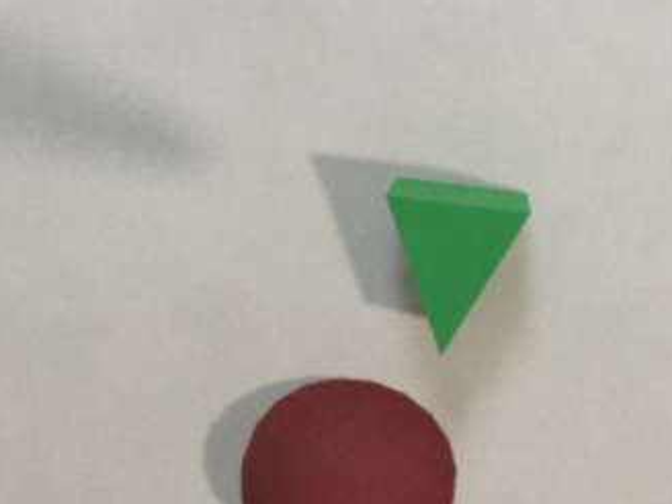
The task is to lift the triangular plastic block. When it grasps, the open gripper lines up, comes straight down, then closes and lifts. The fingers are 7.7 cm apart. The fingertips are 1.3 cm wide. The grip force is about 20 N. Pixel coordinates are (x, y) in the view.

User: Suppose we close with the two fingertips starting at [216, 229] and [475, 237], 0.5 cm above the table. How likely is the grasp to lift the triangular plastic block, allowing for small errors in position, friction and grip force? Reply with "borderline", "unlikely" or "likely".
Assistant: unlikely
